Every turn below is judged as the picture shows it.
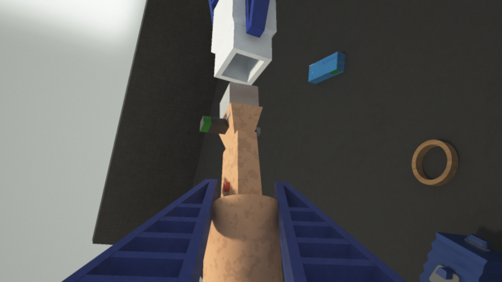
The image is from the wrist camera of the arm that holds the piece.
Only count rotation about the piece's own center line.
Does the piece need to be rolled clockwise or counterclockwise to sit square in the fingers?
Counterclockwise
